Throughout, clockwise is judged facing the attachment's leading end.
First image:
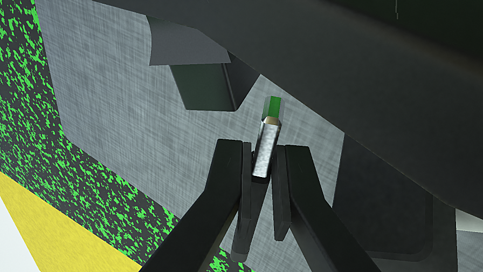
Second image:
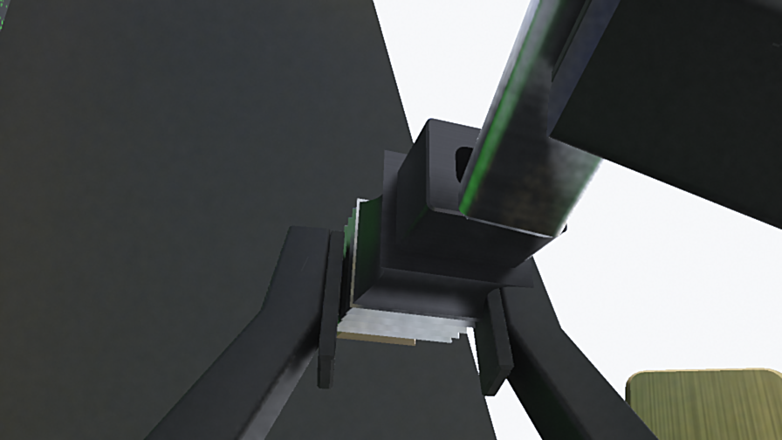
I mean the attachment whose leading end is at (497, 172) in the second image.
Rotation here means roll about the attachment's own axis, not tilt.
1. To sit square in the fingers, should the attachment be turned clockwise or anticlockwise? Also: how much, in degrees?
0 deg
